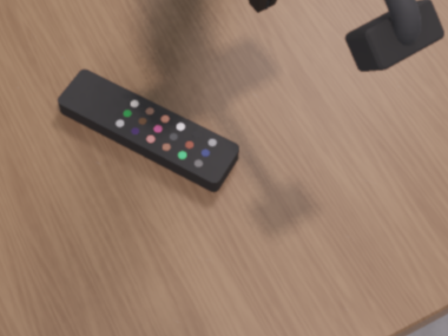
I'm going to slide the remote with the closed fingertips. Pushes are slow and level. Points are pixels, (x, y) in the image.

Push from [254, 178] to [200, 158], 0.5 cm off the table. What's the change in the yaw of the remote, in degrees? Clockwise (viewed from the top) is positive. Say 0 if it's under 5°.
0
